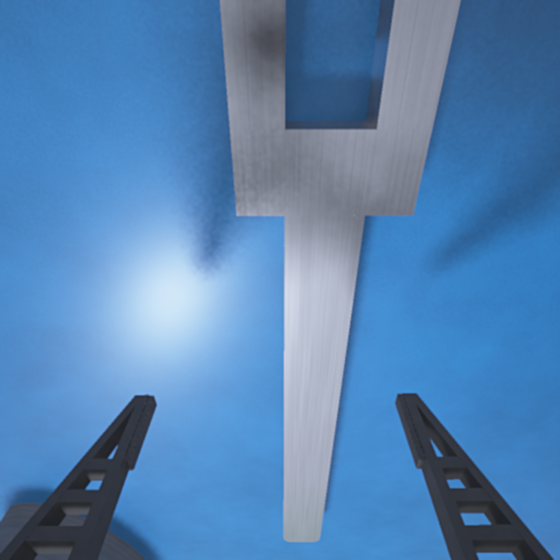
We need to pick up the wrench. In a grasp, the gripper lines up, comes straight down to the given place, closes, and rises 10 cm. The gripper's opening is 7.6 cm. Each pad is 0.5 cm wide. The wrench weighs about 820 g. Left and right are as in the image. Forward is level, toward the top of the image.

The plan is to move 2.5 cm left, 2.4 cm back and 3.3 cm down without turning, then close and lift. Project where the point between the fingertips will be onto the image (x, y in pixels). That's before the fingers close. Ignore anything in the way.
(220, 370)

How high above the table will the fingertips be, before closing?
0.5 cm

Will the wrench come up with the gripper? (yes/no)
no

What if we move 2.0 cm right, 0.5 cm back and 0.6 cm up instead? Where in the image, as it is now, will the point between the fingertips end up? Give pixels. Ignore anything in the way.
(339, 426)

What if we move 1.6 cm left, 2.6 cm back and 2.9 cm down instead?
(240, 380)
